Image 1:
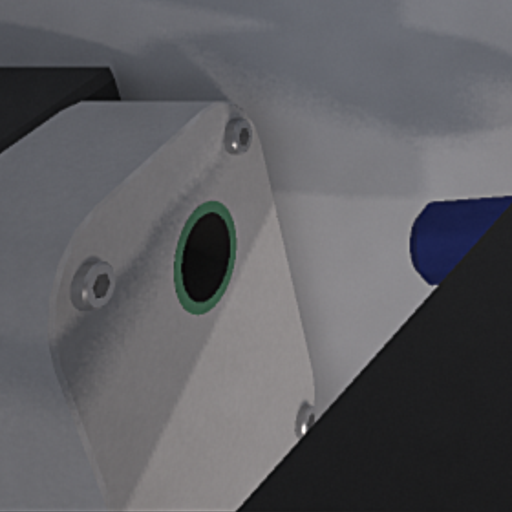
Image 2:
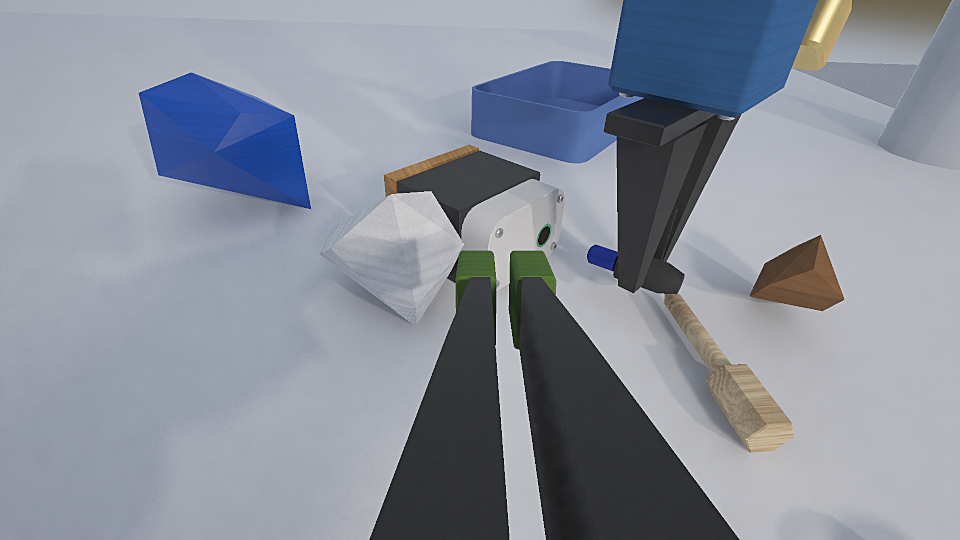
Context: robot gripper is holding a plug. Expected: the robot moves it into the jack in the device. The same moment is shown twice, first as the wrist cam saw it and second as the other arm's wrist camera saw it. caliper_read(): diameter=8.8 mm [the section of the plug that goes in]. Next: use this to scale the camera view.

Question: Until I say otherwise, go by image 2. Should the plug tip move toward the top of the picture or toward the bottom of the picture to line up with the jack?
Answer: Down
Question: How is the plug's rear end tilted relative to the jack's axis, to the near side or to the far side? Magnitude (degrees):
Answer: Far side, 4°
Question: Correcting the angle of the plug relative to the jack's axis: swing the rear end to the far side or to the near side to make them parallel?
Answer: Near side
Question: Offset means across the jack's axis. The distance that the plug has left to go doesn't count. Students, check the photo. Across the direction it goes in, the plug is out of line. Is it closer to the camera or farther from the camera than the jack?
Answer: Farther
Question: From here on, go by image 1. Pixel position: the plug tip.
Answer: [421, 244]
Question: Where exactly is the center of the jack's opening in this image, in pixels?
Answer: [206, 256]
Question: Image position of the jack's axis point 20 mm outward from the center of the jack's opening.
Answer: [391, 256]
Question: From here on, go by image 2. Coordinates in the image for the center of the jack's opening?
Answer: [544, 235]
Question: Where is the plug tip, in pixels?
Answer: [589, 252]
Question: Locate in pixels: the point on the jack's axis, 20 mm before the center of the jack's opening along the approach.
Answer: [580, 251]
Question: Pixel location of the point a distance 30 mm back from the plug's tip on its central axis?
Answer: [656, 276]
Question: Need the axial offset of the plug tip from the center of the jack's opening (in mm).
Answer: 23.6 mm
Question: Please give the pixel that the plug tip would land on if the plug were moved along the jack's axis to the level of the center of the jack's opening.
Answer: [546, 233]
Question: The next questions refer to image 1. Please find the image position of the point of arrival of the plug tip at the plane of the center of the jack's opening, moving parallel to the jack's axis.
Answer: [201, 244]
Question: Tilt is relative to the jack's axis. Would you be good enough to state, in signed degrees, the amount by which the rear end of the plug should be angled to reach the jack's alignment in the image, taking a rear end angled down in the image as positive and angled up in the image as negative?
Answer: +4°
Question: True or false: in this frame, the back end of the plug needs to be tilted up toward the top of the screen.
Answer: False
